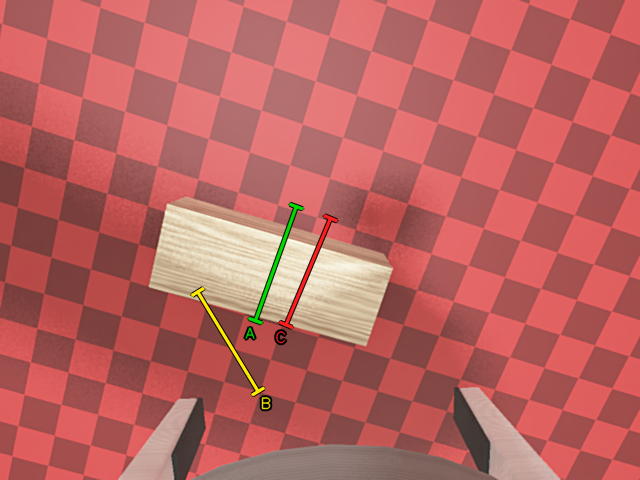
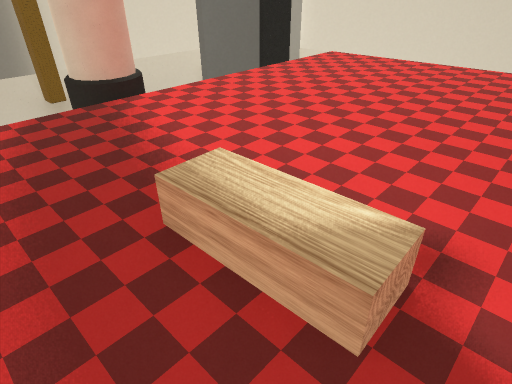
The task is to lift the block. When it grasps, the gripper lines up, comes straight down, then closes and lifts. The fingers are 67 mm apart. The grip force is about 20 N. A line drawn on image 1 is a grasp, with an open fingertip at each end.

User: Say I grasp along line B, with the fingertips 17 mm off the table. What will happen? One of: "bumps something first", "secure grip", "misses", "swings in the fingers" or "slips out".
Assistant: bumps something first
